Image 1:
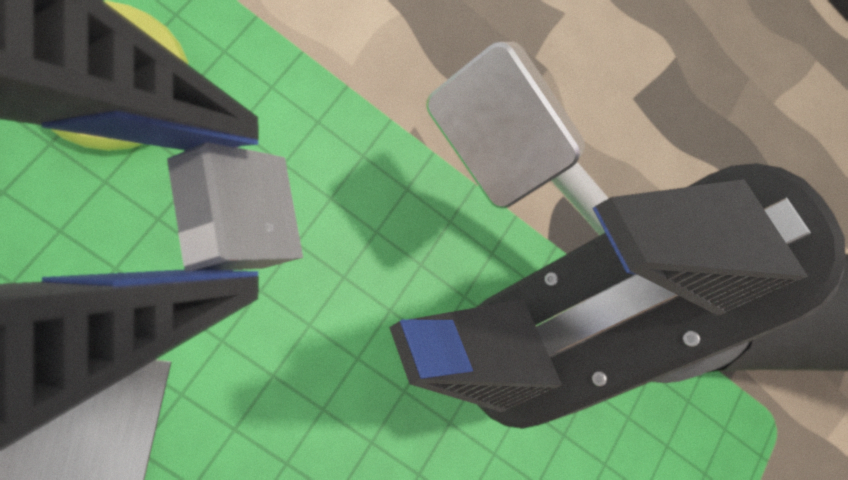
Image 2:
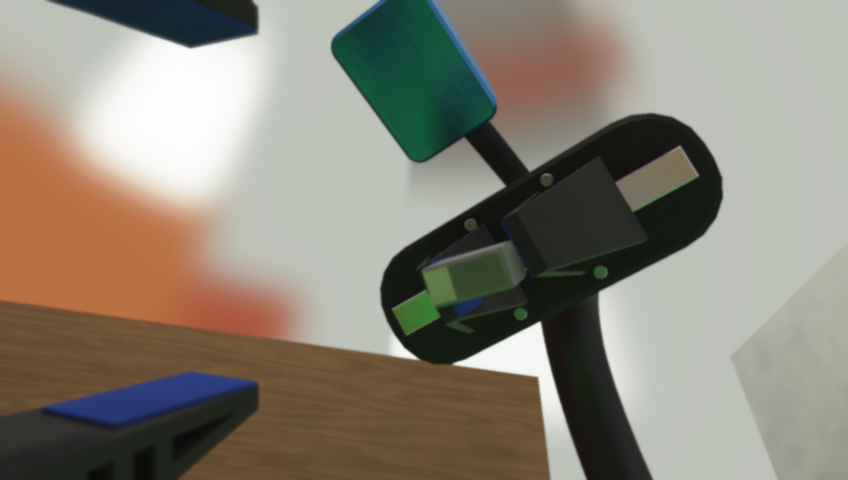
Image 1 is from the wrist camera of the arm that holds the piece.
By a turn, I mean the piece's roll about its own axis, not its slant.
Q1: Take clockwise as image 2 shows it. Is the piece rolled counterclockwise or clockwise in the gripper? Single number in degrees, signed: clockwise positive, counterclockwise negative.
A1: 13

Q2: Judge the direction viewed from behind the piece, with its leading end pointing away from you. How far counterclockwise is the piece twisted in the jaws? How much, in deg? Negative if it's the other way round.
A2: 13

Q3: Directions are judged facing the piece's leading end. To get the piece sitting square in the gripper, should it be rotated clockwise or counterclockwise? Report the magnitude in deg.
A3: 13° counterclockwise

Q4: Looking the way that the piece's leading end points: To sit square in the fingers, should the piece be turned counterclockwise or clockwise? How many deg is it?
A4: 13° clockwise

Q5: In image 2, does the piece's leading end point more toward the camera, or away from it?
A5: Toward
